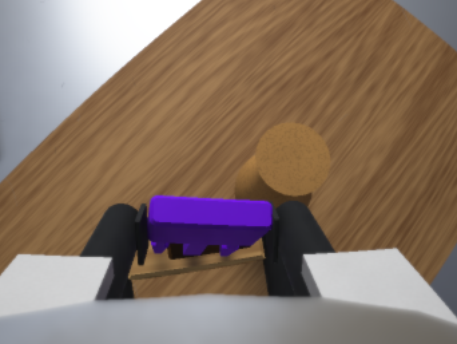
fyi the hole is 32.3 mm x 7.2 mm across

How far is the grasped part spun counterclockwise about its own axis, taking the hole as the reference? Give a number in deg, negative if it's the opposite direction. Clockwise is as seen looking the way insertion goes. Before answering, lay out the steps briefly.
Across its leading end, its midline runs from (154, 245) to (228, 248)
Matched to the hole, that would run from (154, 252) to (227, 242)
So it's rolled about 10° clockwise
Answer: -10
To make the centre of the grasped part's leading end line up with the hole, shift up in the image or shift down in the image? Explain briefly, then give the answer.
Leading end at (191, 247), hole at (209, 244)
Gap along the axis ≈ 2.5 mm
Pushed straight in, it lands at (191, 248)
Its miss has a component of 3.6 px down in the image
Scale that way ≈ 2.63 px/mm
Offset = 3.6 / 2.63 = 1.4 mm
Answer: up
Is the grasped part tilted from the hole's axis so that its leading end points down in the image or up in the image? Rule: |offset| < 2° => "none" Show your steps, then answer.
Leading end at (191, 247)
30 mm back along its center line: (204, 227)
If it were straight, that would be at (189, 239)
The difference has a component of 13.0 px up in the image
At about 3.24 px/mm, that's 13.0 / 3.24 = 4.0 mm
Its tail end leans asin(4.0 / 30) = 8° that way, so its leading end points down in the image
Answer: down
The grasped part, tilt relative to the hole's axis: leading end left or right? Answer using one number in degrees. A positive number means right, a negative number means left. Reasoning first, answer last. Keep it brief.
Leading end at (191, 247)
30 mm back along its center line: (204, 227)
If it were straight, that would be at (189, 239)
The difference has a component of 14.7 px right
At about 3.28 px/mm, that's 14.7 / 3.28 = 4.5 mm
Its tail end leans asin(4.5 / 30) = 9° that way, so its leading end points left
Answer: -9
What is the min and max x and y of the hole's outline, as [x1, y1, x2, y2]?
[166, 228, 253, 260]
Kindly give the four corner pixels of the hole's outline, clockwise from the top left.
(166, 241), (250, 228), (253, 246), (168, 260)
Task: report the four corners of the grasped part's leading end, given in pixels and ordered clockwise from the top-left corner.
(154, 238), (227, 241), (228, 256), (153, 253)
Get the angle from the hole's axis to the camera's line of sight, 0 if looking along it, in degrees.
5
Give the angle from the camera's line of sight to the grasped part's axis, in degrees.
14
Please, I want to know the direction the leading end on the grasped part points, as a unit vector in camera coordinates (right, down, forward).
[-0.14, 0.42, 0.90]
